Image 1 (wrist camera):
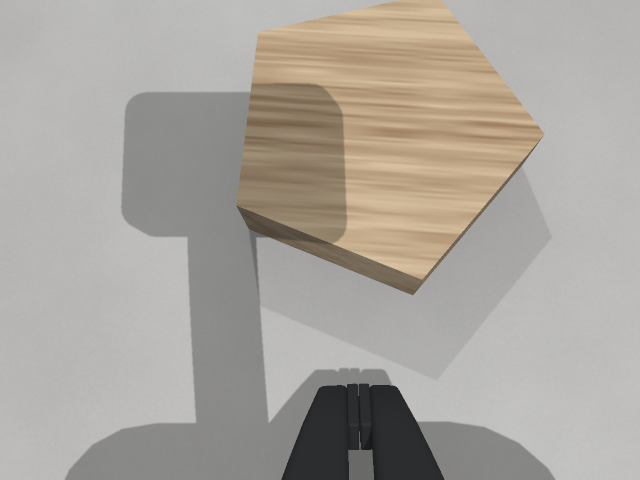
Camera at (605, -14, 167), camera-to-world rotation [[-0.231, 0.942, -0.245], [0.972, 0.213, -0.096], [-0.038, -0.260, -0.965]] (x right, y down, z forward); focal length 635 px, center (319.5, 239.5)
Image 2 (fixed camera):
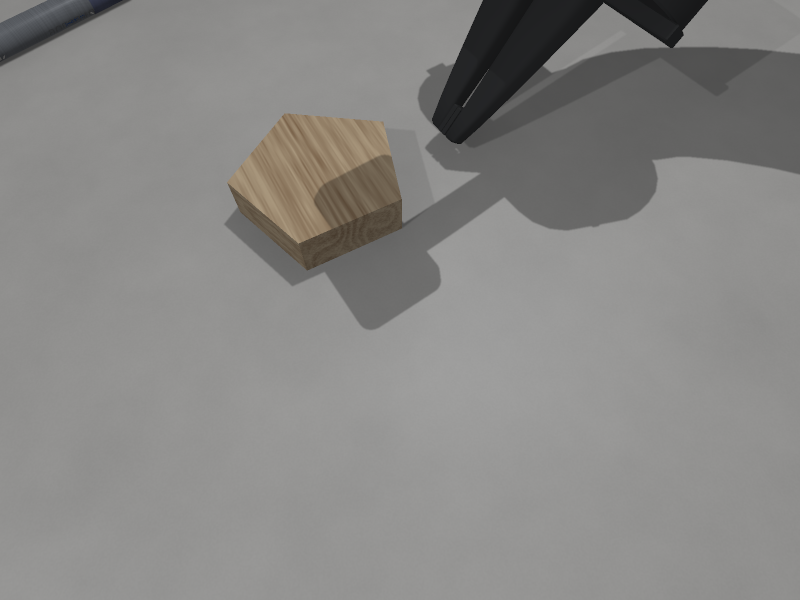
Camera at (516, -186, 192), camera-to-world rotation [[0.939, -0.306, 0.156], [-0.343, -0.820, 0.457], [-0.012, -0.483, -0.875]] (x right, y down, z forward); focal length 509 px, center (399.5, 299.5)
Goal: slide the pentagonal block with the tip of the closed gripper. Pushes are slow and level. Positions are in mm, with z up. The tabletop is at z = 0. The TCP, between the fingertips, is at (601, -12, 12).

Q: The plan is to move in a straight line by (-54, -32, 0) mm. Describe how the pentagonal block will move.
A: It slides, and turns clockwise by about 25° (seen from above).

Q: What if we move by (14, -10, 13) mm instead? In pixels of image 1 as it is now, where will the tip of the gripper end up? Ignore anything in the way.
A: (302, 446)

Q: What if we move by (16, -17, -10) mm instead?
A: (279, 443)
